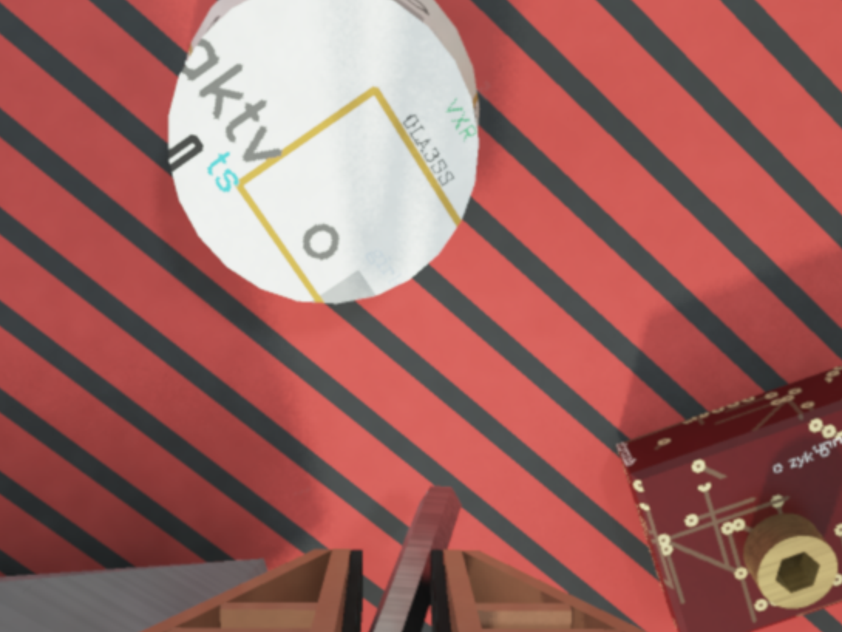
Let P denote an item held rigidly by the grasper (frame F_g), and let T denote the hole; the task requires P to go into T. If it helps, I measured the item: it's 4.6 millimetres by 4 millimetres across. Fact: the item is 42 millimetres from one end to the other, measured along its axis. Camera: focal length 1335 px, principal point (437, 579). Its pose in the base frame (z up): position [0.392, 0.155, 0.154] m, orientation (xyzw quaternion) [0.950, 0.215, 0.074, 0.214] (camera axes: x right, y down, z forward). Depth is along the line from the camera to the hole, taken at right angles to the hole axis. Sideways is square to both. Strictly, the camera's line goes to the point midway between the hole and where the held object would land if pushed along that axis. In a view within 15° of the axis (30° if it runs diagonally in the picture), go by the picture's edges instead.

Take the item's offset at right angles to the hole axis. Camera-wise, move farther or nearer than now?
Farther

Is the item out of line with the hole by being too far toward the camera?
Yes

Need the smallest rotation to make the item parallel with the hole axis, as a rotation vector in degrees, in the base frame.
[-4, 10, 0]

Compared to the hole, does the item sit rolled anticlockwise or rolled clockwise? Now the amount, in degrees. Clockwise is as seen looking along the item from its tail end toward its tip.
Clockwise, 21 degrees

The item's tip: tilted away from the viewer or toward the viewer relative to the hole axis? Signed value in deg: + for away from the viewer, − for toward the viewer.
5

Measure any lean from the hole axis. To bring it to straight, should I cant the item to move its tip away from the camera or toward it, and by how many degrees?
Tip toward the camera, 5°

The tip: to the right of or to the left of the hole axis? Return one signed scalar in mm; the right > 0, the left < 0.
-33.1

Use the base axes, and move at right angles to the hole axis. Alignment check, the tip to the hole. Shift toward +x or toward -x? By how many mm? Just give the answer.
+x, 41.8 mm
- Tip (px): (440, 502)
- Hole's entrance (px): (797, 572)
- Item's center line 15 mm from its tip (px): (420, 560)
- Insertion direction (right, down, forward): [-0.05, -0.44, 0.90]
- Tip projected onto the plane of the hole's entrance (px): (439, 491)
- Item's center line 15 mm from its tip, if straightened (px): (448, 562)
